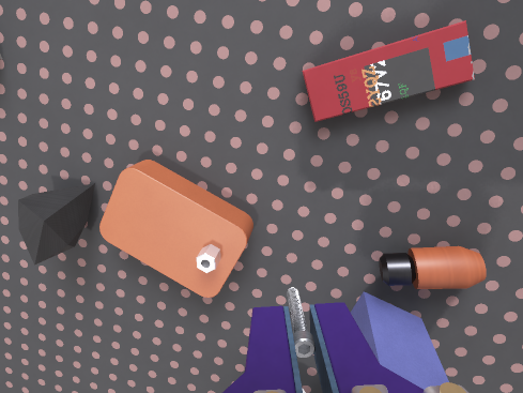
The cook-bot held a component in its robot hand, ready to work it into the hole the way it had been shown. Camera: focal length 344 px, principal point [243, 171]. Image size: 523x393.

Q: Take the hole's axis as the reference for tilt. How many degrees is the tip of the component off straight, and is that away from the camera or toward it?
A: 4°, away from the camera

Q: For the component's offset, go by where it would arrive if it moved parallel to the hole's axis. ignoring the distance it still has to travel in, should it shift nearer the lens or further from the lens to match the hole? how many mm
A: further from the lens, 26.3 mm

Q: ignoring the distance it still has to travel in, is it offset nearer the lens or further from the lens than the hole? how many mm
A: nearer the lens, 26.3 mm

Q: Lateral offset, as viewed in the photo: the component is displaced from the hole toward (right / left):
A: Right

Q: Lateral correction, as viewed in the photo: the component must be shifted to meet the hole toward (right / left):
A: Left

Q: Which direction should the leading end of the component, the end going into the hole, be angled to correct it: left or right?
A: right

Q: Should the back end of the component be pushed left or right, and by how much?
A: Left, 10°

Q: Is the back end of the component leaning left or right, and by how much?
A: Right, 10°
